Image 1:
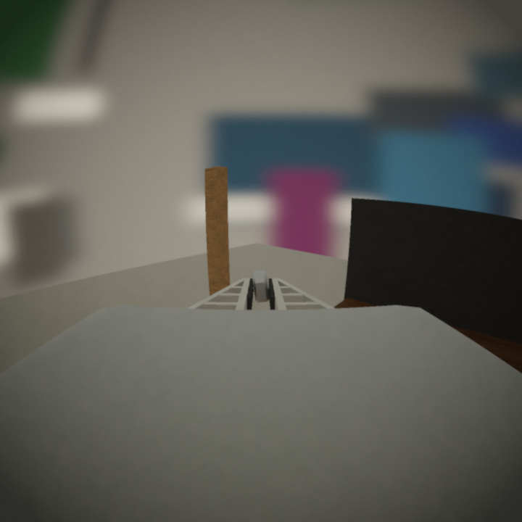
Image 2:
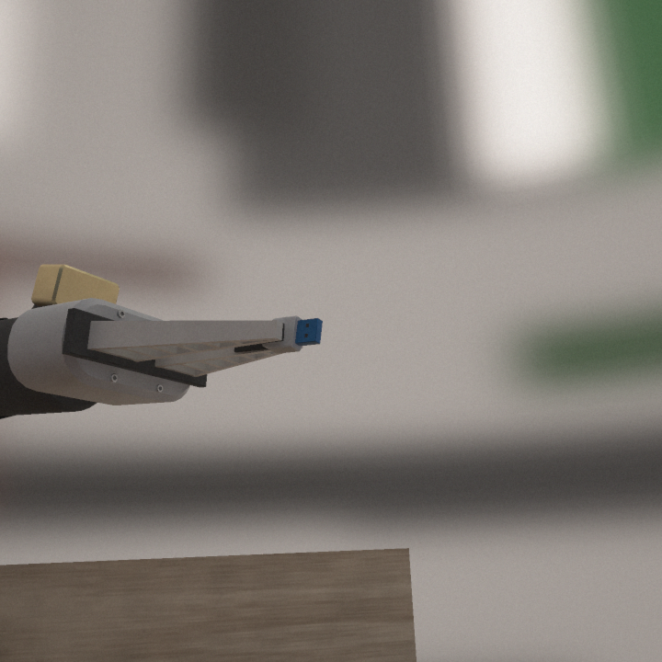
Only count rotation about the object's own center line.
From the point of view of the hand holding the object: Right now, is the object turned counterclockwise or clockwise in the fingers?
Counterclockwise

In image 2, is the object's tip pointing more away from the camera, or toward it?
Toward
